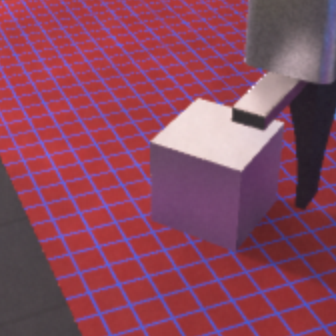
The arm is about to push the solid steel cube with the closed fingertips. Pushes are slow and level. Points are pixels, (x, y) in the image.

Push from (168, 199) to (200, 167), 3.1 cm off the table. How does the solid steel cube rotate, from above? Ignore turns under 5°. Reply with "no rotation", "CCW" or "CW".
no rotation
